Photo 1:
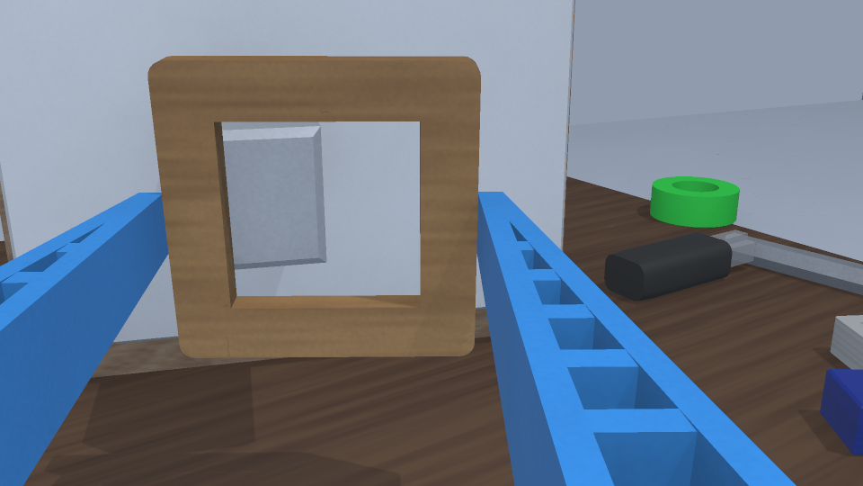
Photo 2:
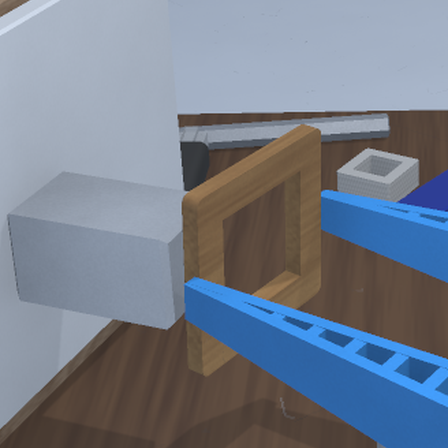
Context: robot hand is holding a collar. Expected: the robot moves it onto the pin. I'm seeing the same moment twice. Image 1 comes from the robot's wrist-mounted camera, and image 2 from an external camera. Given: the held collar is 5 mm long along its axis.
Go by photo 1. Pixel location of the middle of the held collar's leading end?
x=324, y=208
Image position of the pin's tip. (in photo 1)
x=252, y=202
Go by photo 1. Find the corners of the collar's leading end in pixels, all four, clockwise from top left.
x=155, y=55, x=479, y=55, x=472, y=342, x=188, y=344
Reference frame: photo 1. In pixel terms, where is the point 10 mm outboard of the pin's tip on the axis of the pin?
x=254, y=218
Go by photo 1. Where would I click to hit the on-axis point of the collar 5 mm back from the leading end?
x=321, y=218
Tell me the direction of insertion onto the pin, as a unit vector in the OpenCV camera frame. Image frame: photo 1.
[-0.23, -0.30, 0.93]
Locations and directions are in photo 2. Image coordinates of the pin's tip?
x=193, y=261
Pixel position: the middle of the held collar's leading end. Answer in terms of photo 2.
x=248, y=243
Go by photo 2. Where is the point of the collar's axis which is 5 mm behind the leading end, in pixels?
x=263, y=249
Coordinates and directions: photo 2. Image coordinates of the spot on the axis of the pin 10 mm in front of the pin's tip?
x=227, y=268
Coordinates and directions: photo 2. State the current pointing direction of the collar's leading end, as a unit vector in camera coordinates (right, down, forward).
[-0.83, -0.23, 0.50]
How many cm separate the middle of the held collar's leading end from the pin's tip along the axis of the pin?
1.00 cm
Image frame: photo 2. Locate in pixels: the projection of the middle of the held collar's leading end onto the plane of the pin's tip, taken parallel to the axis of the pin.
x=213, y=237
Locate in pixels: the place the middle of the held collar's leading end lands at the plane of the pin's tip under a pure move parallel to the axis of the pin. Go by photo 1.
x=318, y=194
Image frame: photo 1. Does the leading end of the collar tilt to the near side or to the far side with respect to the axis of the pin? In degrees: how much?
Near side, 0.6°
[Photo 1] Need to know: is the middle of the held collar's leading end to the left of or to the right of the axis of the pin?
Right
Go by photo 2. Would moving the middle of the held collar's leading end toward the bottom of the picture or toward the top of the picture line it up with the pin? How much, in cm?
Down, 0.70 cm
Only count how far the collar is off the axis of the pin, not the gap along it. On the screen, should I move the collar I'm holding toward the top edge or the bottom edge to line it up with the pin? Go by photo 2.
bottom
